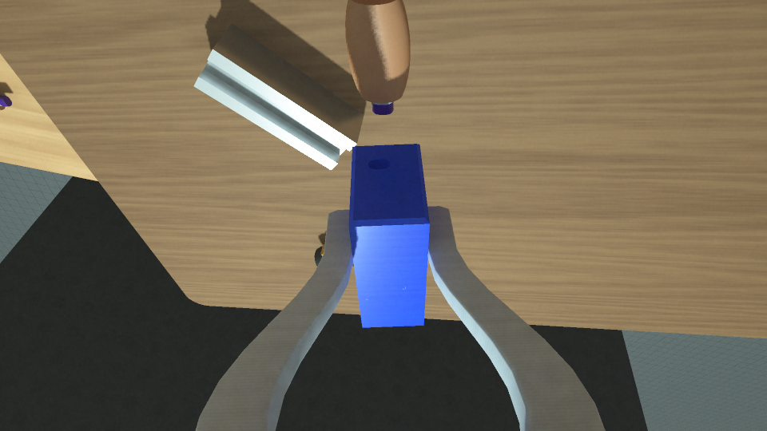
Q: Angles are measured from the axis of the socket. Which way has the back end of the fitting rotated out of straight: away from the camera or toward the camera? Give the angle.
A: Toward the camera, 10.9°
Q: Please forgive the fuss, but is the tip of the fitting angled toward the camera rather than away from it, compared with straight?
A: No
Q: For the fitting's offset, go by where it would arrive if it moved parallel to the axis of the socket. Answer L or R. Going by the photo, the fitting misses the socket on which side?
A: R
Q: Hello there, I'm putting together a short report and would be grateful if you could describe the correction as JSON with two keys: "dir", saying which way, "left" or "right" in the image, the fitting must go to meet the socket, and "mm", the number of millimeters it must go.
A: {"dir": "left", "mm": 1.7}
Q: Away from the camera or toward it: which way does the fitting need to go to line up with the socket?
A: toward
